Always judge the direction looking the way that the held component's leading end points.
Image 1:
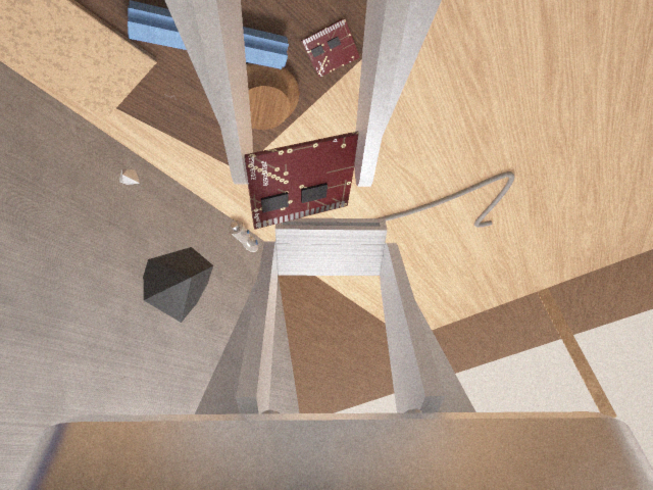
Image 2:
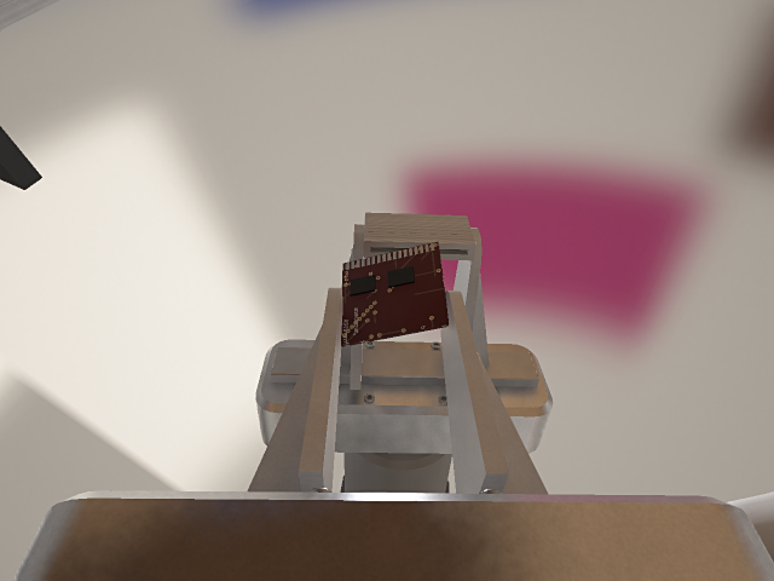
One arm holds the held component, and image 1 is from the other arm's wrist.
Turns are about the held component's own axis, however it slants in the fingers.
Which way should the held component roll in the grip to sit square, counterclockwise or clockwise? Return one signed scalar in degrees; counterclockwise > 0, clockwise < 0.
-19
